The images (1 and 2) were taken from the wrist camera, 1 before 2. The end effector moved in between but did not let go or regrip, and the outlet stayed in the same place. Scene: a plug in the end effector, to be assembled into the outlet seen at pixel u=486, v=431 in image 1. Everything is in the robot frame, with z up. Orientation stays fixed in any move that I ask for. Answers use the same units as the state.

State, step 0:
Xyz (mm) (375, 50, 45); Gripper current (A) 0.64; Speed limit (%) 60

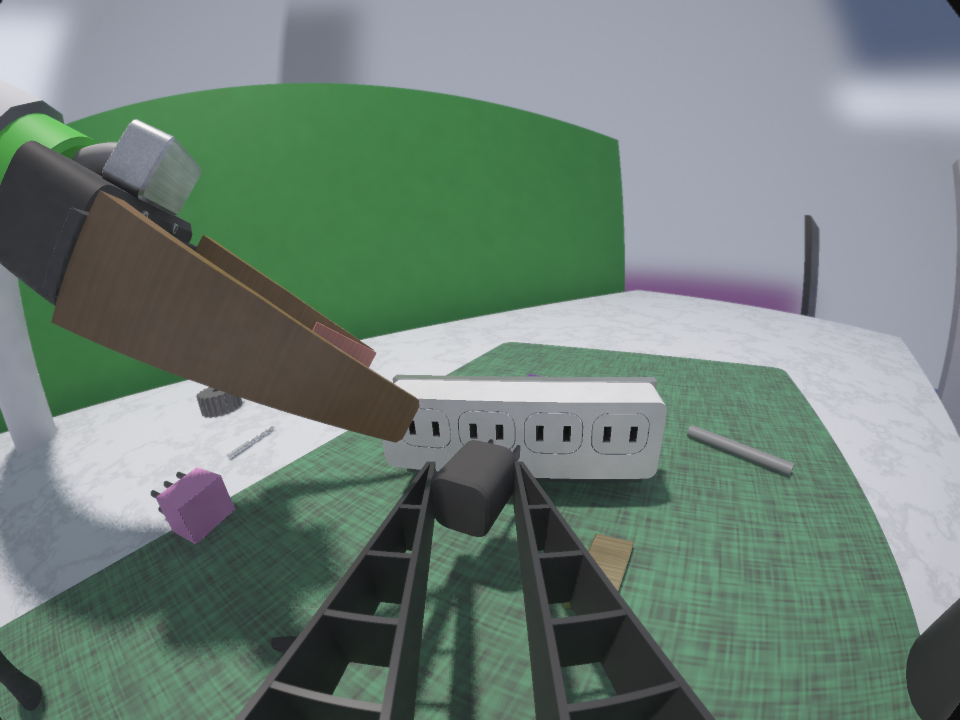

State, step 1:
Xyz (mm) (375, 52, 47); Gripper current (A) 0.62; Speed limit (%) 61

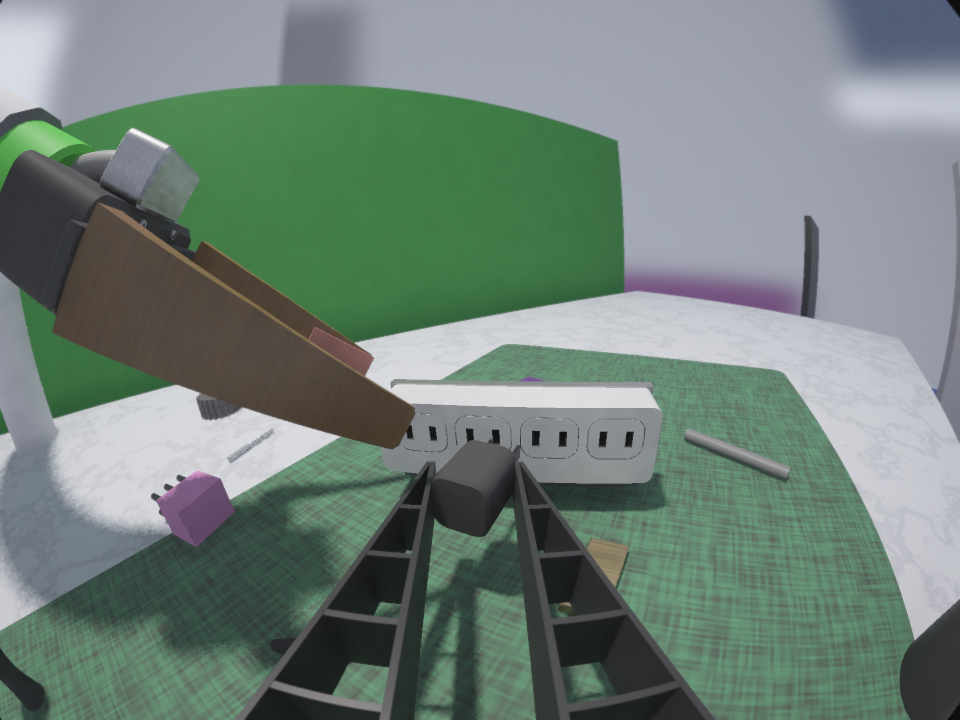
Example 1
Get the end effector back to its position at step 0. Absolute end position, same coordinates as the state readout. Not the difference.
(375, 50, 45)
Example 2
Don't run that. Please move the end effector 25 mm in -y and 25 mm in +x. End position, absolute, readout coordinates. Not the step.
(400, 27, 47)
